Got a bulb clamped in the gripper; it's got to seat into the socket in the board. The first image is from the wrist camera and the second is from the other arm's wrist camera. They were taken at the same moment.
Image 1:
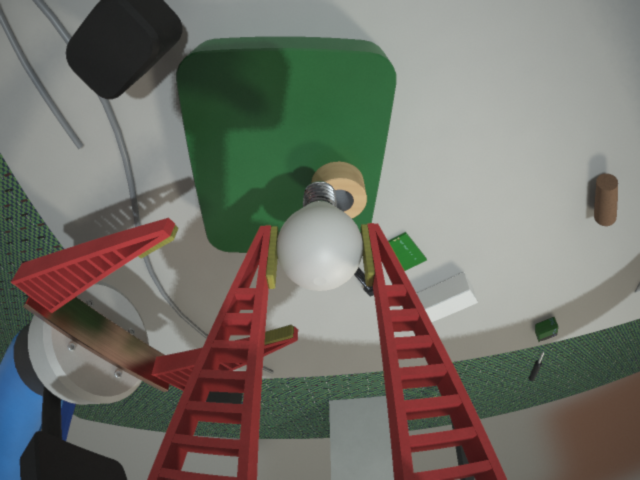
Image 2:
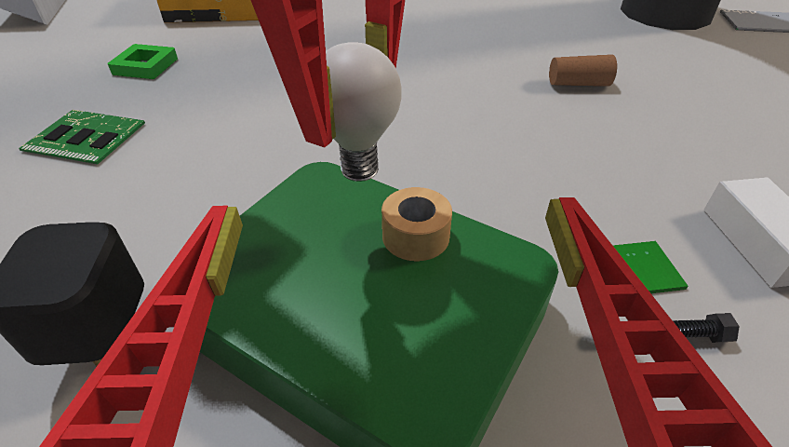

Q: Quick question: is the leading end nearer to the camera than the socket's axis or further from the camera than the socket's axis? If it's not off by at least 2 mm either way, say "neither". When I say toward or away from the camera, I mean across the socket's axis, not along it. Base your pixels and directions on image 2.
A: neither

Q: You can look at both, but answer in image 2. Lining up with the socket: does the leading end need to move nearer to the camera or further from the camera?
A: Nearer

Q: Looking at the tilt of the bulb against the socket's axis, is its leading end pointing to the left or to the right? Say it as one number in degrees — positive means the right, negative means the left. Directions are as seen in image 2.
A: 0
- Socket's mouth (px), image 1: [339, 201]
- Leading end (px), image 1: [319, 193]
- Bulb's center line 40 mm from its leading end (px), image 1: [319, 279]
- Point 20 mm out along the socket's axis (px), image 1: [341, 233]
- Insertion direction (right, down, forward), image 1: [-0.01, -0.71, 0.71]
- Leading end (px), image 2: [359, 170]
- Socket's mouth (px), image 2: [416, 208]
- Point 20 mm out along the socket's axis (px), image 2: [418, 161]
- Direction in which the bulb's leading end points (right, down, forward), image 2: [0.01, 0.72, 0.70]
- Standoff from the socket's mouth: 15.7 mm
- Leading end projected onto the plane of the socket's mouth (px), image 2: [362, 207]
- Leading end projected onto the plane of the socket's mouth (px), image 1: [319, 169]
